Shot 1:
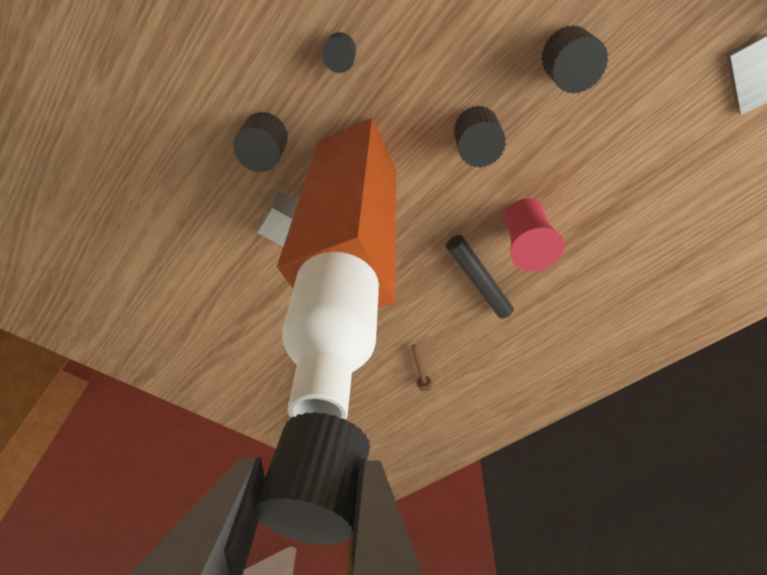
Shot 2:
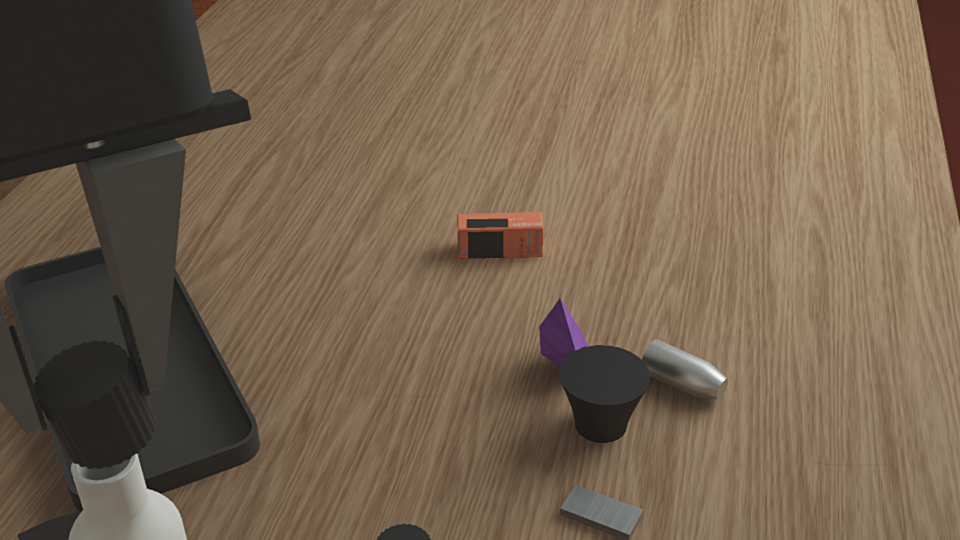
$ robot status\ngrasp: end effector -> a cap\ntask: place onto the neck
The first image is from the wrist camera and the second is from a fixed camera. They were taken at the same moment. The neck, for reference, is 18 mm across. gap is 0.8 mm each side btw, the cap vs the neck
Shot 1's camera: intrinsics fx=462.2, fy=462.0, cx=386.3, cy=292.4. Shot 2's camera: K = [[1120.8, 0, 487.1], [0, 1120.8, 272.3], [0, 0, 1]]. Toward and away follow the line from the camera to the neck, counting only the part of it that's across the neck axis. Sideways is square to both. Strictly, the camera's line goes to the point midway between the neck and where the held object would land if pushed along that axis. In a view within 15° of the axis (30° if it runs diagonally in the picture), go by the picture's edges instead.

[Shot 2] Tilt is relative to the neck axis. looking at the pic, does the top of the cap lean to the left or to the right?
left

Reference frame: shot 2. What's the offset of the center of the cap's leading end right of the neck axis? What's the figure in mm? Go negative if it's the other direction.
3.9

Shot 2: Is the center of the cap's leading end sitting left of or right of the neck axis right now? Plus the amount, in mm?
3.9 mm right
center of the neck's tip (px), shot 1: (317, 413)
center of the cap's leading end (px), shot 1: (326, 438)
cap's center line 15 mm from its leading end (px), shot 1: (312, 489)
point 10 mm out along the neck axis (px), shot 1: (312, 443)
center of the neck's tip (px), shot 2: (104, 461)
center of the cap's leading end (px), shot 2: (111, 433)
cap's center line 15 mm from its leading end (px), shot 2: (92, 396)
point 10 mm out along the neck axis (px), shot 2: (96, 435)
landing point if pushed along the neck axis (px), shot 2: (117, 455)
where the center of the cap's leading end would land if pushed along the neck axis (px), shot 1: (330, 413)

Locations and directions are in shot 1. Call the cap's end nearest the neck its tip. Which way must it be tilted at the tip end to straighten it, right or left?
left

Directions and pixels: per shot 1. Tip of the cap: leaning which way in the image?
Right
